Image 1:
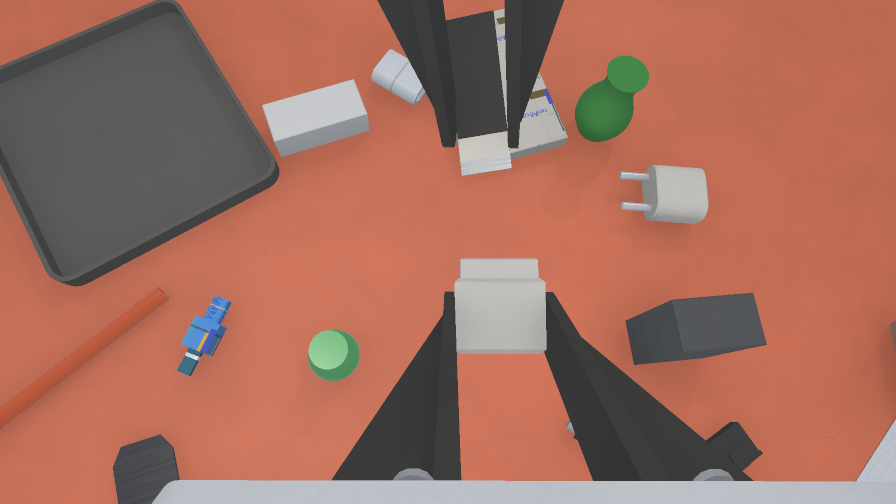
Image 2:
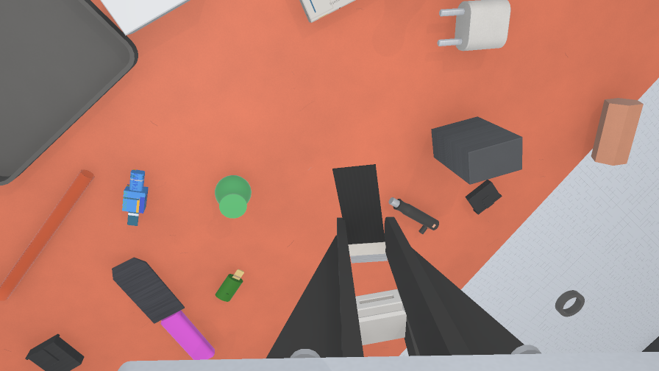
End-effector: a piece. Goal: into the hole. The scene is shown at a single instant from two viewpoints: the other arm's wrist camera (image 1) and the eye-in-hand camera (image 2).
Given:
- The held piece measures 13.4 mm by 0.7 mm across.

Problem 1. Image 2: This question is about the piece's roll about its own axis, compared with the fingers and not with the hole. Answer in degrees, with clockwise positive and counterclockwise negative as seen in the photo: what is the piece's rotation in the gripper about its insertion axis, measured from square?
+5°
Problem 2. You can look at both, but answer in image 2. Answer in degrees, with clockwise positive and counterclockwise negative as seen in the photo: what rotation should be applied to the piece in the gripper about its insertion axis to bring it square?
-5°
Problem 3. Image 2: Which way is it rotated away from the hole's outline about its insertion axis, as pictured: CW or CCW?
CW
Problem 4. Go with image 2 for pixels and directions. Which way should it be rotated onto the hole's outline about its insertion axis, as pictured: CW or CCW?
CCW
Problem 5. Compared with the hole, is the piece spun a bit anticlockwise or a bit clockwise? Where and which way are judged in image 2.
clockwise
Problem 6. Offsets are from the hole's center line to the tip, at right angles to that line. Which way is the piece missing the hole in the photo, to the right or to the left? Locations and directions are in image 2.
It's missing it to the left.
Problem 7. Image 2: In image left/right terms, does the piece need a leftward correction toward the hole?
No
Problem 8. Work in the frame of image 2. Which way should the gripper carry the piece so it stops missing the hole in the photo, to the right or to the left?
It should carry it to the right.
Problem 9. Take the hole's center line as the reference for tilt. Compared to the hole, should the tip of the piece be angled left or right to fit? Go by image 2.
Left.
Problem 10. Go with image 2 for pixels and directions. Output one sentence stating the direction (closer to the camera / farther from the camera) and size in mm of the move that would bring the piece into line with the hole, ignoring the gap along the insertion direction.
Move it 0.9 mm farther from the camera.
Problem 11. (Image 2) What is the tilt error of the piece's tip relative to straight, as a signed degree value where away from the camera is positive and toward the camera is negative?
+2°
